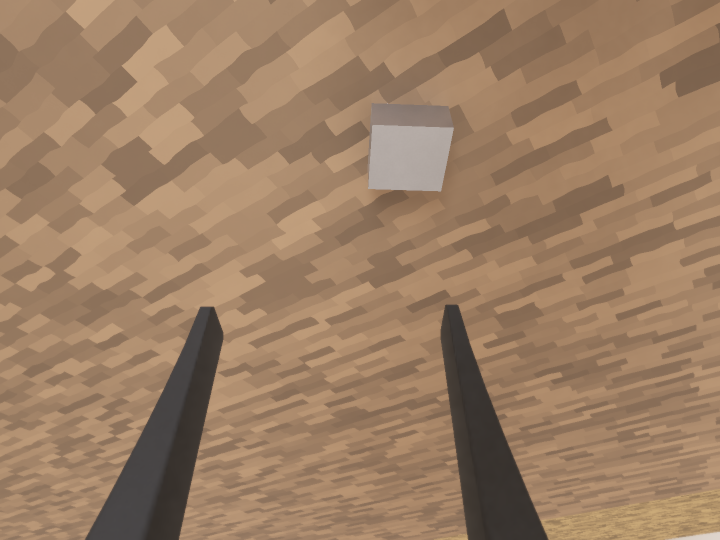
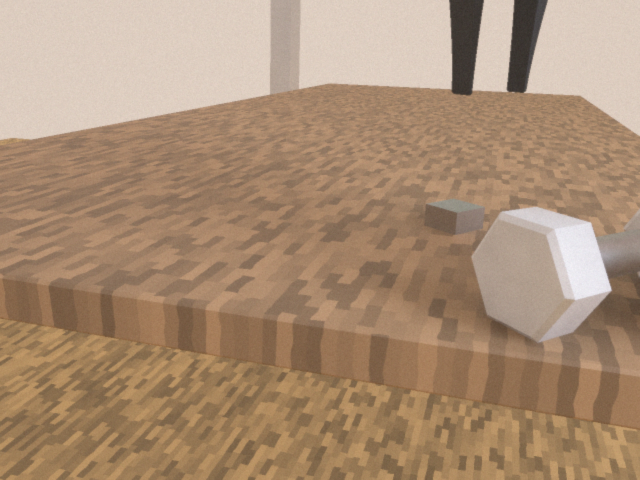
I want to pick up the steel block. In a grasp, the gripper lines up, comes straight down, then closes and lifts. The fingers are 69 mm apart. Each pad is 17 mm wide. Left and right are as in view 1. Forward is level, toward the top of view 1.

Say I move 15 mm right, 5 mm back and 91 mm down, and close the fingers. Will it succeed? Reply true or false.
true
